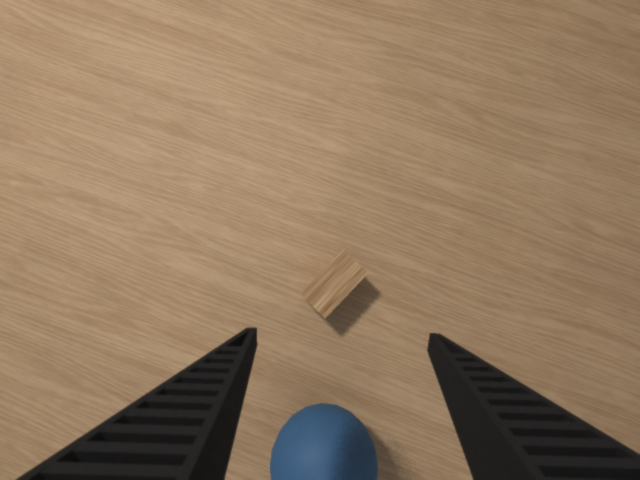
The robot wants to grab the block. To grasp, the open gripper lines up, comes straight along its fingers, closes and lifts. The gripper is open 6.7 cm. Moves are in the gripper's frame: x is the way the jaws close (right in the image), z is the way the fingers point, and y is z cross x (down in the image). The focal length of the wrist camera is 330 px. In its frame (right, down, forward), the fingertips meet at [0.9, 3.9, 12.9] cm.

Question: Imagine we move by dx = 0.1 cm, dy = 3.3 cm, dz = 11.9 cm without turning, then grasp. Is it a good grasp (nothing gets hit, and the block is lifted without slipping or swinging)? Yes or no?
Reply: Yes

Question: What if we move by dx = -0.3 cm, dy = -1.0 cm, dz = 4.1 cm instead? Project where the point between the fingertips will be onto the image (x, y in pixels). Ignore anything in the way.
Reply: [332, 272]

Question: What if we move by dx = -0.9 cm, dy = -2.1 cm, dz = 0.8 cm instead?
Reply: [320, 280]
